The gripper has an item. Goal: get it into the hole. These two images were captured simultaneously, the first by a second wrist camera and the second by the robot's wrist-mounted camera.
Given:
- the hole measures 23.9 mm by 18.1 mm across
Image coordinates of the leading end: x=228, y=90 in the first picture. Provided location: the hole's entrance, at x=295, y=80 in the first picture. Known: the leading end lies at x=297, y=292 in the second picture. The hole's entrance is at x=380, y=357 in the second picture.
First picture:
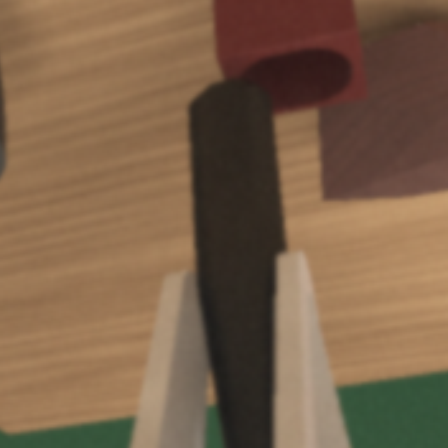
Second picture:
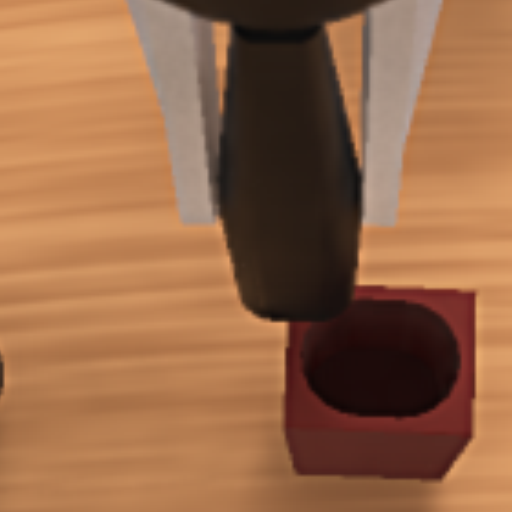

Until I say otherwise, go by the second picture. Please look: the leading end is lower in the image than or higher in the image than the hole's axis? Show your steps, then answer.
Leading end at x=297, y=292, hole at x=380, y=357
Gap along the axis ≈ 5.7 mm
Pushed straight in, it lands at x=298, y=302
Its miss has a component of 55.8 px toward the top of the picture
Scale that way ≈ 6.44 px/mm
Offset = 55.8 / 6.44 = 8.7 mm
Final answer: higher

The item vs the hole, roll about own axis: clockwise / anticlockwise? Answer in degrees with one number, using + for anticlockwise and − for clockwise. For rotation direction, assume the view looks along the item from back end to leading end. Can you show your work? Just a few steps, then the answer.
Across its leading end, its midline runs from x=262, y=292 to x=331, y=292
Matched to the hole, that would run from x=262, y=291 to x=331, y=293
So it's rolled about 1° anticlockwise
Final answer: 1

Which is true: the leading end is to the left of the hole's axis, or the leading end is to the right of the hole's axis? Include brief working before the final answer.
Leading end at x=297, y=292, hole at x=380, y=357
Gap along the axis ≈ 5.7 mm
Pushed straight in, it lands at x=298, y=302
Its miss has a component of 81.9 px to the left
Scale that way ≈ 6.69 px/mm
Offset = 81.9 / 6.69 = 12.2 mm
Final answer: left

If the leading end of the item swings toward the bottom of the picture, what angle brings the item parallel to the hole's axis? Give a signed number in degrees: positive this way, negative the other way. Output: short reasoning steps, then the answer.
Leading end at x=297, y=292
50 mm back along its center line: x=288, y=169
If it were straight, that would be at x=282, y=173
The difference has a component of 4.2 px toward the top of the picture
At about 8.5 px/mm, that's 4.2 / 8.5 = 0.5 mm
Its back end leans asin(0.5 / 50) = 1° that way, so its leading end points toward the bottom of the picture
Final answer: -1
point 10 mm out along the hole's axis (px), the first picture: x=299, y=119
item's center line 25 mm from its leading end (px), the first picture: x=236, y=196
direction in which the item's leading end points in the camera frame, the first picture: [-0.04, -0.88, 0.48]
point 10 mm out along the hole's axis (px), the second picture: x=383, y=342
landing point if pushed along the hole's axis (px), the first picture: x=227, y=67

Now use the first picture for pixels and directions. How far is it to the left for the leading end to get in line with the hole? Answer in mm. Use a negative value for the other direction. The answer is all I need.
-13.6

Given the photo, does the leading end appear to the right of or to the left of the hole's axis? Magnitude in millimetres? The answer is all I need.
left, 13.6 mm
